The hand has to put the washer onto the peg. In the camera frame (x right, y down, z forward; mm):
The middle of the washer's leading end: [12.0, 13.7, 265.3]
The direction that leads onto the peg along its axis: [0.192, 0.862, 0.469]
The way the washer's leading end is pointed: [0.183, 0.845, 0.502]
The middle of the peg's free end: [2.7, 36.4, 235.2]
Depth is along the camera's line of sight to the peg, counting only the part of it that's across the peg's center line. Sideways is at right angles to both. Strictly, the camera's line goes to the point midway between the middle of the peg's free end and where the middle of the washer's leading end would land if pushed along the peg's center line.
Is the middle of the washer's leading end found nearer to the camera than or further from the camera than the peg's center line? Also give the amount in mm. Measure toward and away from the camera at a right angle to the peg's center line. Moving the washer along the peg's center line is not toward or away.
Further, 36 mm
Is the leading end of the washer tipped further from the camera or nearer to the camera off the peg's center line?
Further
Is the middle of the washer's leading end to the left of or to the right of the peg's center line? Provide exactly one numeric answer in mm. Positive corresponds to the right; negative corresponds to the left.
14
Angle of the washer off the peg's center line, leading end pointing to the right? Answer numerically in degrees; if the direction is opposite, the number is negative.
0
